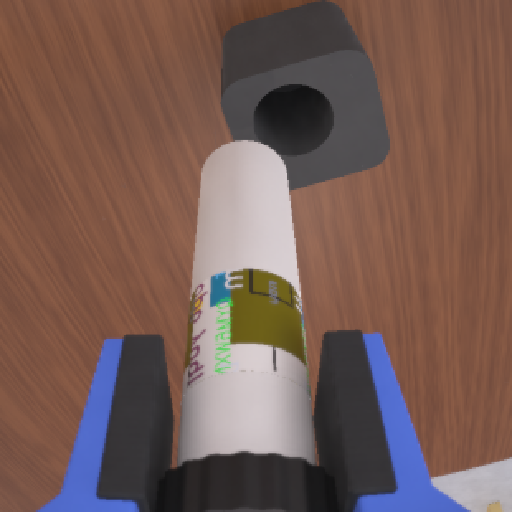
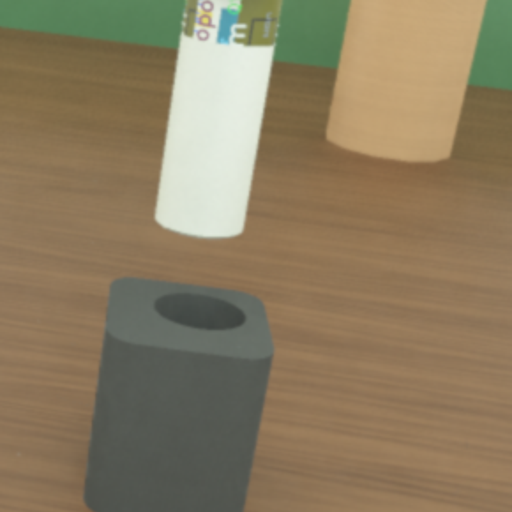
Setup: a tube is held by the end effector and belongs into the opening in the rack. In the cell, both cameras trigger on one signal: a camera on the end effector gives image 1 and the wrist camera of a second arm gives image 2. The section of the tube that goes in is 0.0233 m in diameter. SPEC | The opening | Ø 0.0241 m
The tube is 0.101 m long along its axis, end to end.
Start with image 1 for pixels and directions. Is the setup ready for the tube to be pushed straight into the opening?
No. Move the tube 15.7 mm to the right and 5.5 mm nearer to the camera. Then push it straight in.
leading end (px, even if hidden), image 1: [244, 175]
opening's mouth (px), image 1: [293, 121]
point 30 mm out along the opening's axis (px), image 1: [304, 177]
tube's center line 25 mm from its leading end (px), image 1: [244, 233]
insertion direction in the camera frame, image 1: [-0.01, -0.59, 0.81]
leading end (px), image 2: [198, 226]
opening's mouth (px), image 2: [199, 311]
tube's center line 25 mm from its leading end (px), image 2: [212, 135]
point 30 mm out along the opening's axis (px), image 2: [217, 201]
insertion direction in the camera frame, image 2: [-0.09, 0.93, 0.35]
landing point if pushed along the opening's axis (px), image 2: [188, 287]
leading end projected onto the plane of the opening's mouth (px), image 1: [242, 143]
